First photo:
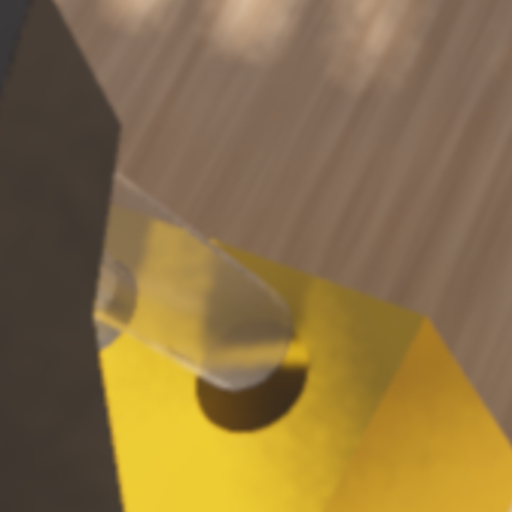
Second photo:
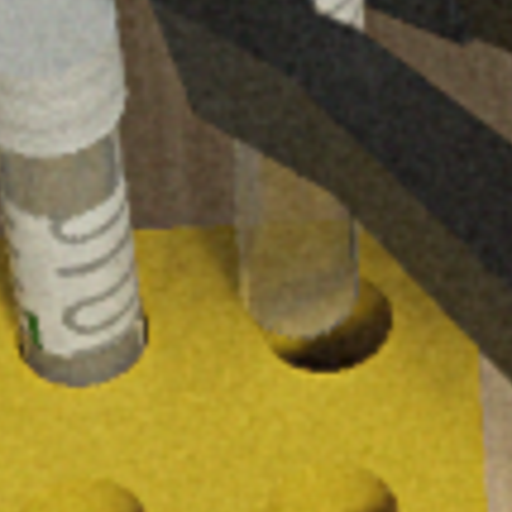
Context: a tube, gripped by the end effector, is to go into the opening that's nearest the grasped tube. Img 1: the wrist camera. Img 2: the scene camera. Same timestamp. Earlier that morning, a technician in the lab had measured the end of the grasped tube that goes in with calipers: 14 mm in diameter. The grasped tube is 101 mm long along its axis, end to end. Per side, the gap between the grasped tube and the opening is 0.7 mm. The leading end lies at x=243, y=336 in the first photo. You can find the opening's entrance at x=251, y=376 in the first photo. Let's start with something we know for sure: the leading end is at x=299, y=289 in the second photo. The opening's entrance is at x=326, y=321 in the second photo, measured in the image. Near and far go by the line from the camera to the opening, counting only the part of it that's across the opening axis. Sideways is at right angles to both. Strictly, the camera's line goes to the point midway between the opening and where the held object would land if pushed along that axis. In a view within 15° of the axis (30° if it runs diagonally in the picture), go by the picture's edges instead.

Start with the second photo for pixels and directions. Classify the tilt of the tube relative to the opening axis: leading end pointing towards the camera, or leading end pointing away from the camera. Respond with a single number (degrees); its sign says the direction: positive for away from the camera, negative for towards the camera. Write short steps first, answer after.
Leading end at x=299, y=289
20 mm back along its center line: x=298, y=203
If it were straight, that would be at x=289, y=180
The difference has a component of 21.9 px towards the camera
At about 6.73 px/mm, that's 21.9 / 6.73 = 3.3 mm
Its top leans asin(3.3 / 20) = 9° that way, so its leading end points away from the camera
Final answer: 9

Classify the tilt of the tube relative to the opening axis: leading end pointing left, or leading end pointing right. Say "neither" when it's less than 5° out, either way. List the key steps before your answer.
Leading end at x=299, y=289
20 mm back along its center line: x=298, y=203
If it were straight, that would be at x=289, y=180
The difference has a component of 7.3 px right
At about 8.79 px/mm, that's 7.3 / 8.79 = 0.8 mm
Its top leans asin(0.8 / 20) = 2° that way, so its leading end points left
Final answer: neither

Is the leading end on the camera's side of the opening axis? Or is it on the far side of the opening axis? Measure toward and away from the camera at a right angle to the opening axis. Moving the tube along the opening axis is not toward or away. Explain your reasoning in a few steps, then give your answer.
The second photo: leading end at x=299, y=289, opening at x=326, y=321
The first photo: leading end at x=243, y=336, opening at x=251, y=376
Let g be the gap along the axis, d the offset away from the second photo's camera, and s the offset to the right in the second photo
s ≈ -2.8 mm
In the second photo it looks 4.1 mm out along the axis: 0.62 g + 0.79 d = 4.1
In the first photo it looks 2.7 mm across the axis (right is positive): 0.92 d + 0.4 s = 2.7
Solving: g = 1.3 mm, d = 4.2 mm
Final answer: far side
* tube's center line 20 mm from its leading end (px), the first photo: x=170, y=288
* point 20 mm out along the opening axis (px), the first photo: x=183, y=303
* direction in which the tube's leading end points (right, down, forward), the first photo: [0.43, 0.38, 0.82]
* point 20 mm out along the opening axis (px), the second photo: x=317, y=213
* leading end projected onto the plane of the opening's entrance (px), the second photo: x=300, y=295
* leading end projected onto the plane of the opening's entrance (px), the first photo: x=247, y=340
